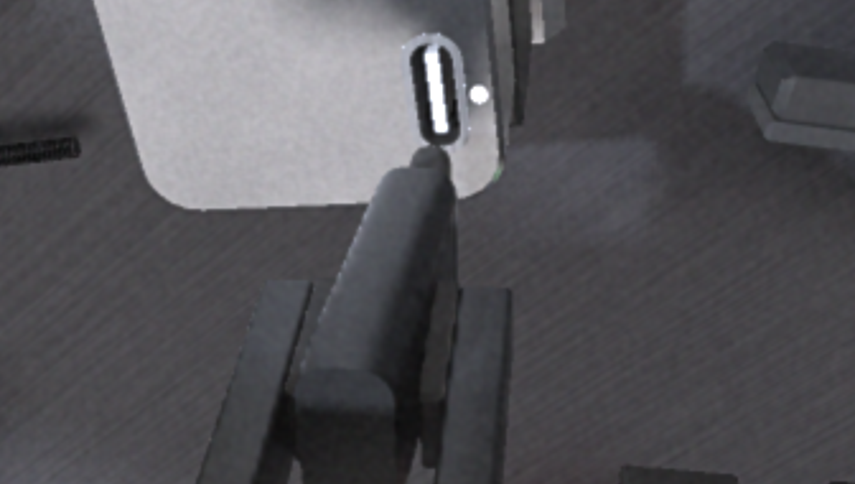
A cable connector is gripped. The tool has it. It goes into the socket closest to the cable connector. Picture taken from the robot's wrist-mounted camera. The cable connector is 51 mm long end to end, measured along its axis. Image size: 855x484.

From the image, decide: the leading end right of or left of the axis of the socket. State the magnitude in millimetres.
2 mm right

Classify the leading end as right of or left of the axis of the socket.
right

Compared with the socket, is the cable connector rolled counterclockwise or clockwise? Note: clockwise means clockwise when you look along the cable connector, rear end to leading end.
clockwise

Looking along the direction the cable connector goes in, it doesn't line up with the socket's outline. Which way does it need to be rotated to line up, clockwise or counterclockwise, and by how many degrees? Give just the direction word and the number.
counterclockwise 5

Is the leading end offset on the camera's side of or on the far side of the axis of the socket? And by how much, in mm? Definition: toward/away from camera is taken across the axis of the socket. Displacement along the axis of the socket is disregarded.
7 mm to the far side

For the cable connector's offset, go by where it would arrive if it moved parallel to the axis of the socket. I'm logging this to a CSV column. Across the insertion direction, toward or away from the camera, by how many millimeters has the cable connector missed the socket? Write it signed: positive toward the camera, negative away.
-7

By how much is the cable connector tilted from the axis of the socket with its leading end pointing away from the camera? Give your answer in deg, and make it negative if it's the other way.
6

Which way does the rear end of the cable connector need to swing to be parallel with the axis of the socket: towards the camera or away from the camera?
away

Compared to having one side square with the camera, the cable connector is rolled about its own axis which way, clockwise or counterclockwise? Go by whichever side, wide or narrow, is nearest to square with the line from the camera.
counterclockwise

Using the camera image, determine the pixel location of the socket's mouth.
(435, 96)

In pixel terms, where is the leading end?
(432, 196)

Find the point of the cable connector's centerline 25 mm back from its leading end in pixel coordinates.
(397, 300)

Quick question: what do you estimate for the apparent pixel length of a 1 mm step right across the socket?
8.1

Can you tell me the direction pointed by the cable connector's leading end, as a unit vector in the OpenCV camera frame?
[0.12, -0.50, 0.86]

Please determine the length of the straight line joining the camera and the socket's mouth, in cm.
15.4 cm

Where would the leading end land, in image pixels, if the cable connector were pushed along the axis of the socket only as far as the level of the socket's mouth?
(442, 149)

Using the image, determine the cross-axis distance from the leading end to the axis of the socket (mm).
7
